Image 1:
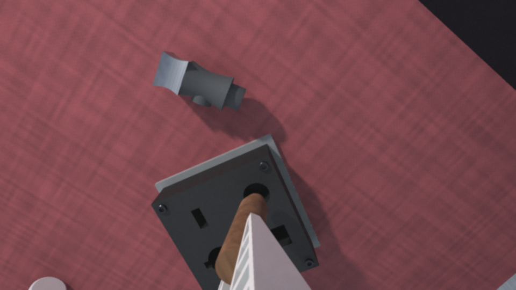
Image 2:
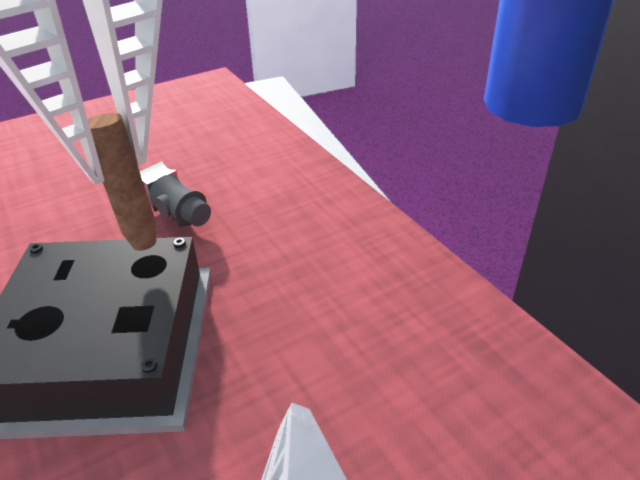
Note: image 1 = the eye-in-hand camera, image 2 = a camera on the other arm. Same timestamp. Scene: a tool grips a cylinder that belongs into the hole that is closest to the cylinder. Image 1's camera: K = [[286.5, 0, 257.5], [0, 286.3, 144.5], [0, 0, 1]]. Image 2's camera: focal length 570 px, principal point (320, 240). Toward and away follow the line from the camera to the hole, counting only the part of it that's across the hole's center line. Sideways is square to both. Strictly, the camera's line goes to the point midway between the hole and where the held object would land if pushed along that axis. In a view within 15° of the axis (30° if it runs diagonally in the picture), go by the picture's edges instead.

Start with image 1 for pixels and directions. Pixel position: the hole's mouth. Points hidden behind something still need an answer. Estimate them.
(256, 195)
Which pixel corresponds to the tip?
(255, 202)
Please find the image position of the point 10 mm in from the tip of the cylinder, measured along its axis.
(253, 209)
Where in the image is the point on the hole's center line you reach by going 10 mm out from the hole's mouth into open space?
(256, 202)
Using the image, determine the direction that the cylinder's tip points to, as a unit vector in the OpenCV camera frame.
[0.12, -0.22, 0.97]
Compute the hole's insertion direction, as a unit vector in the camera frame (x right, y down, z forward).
[0.00, -0.27, 0.96]
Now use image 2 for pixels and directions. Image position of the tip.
(144, 243)
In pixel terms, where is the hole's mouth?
(148, 266)
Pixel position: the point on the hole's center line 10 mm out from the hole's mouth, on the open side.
(144, 250)
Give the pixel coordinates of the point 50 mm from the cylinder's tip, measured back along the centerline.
(110, 146)
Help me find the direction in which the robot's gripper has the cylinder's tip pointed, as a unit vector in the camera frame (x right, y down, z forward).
[0.11, 0.82, 0.56]
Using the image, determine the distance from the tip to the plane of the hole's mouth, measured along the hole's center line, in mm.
13 mm
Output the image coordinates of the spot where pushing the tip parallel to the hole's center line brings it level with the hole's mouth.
(150, 264)
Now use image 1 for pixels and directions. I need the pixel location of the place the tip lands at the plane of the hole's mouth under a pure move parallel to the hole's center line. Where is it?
(255, 192)
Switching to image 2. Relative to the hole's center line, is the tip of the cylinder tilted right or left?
Right
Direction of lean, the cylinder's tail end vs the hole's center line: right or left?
Left
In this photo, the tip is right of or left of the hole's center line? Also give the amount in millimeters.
Right, 1 mm
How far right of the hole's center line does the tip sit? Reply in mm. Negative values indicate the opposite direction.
1
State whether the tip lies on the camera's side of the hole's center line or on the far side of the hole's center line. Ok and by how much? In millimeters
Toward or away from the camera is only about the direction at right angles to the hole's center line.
Far side, 2 mm
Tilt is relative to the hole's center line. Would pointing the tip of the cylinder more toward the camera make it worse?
Yes
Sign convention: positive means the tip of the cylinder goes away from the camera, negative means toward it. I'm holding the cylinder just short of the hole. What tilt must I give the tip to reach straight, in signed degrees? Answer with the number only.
7
